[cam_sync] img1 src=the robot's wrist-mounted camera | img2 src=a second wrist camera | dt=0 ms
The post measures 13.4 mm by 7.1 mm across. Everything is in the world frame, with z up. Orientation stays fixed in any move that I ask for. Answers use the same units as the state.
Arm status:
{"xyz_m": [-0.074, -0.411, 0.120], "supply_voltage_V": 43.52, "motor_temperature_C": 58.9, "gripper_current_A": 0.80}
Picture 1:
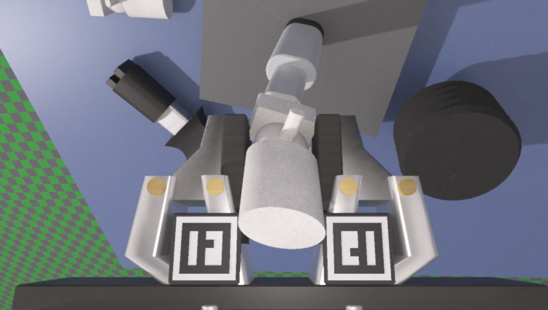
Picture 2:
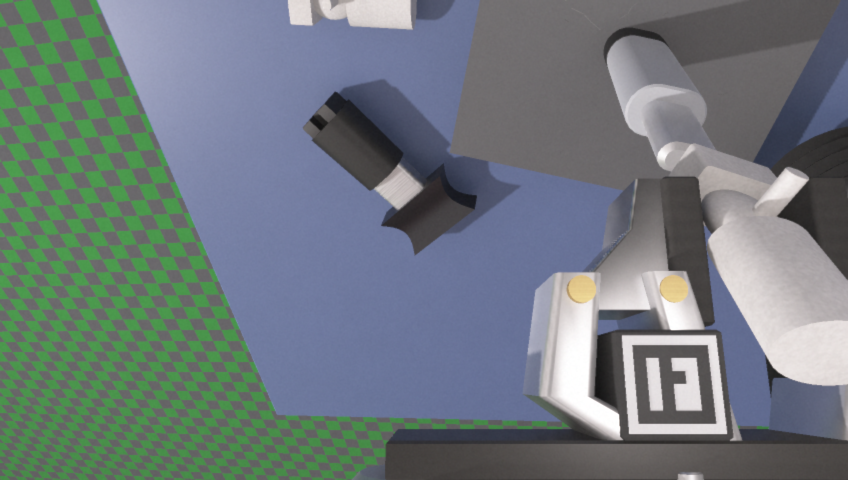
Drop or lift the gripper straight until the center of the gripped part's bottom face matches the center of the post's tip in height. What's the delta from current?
[0.000, 0.000, -0.010]
